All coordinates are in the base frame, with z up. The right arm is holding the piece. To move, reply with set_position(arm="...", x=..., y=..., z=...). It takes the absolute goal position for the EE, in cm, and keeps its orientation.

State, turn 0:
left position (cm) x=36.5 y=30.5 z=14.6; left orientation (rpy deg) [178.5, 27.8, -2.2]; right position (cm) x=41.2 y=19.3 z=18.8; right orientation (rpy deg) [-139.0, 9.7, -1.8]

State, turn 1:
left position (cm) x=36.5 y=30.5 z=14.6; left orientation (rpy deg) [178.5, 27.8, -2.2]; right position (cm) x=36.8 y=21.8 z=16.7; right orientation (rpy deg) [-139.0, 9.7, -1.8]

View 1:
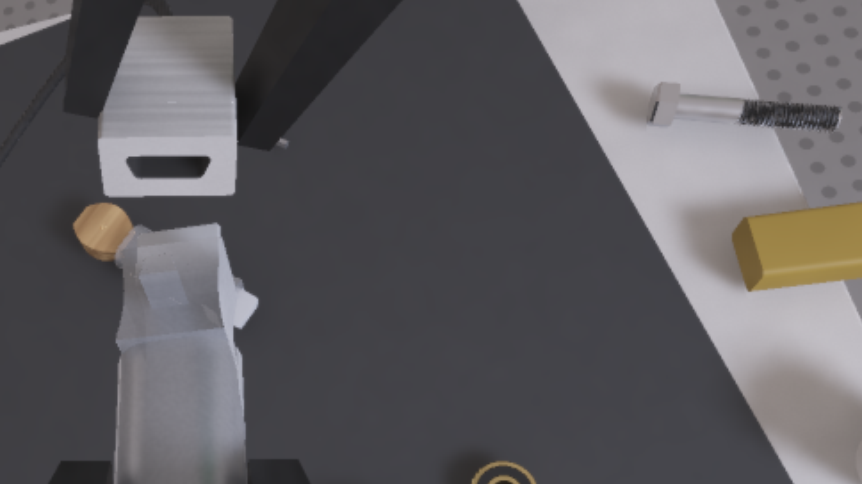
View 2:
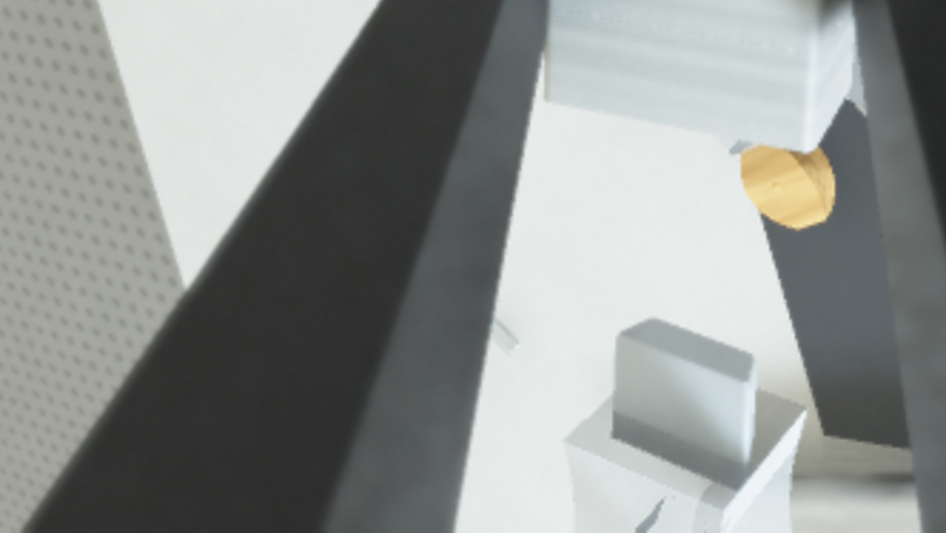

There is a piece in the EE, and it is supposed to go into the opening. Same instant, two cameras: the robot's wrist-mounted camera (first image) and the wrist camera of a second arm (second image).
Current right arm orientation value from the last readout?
[-139.0, 9.7, -1.8]
